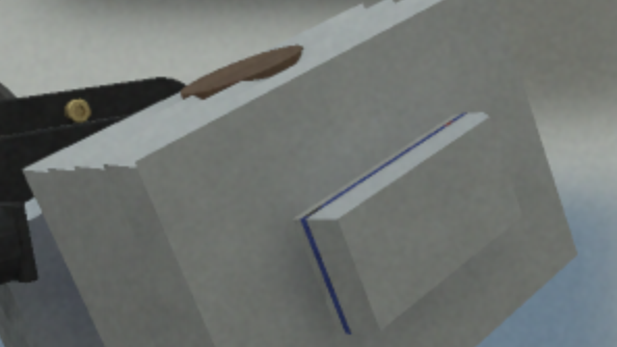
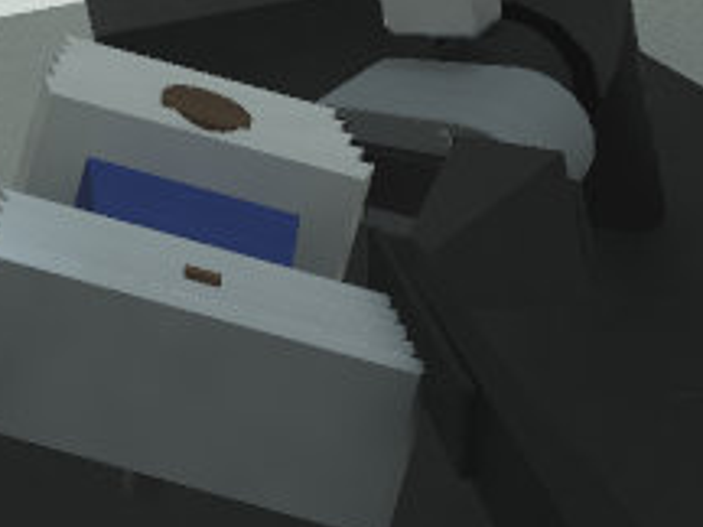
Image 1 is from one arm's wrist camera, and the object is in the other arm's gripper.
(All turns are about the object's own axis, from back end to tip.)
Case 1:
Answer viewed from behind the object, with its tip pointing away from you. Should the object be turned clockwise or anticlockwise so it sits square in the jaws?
anticlockwise

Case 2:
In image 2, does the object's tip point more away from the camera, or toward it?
away
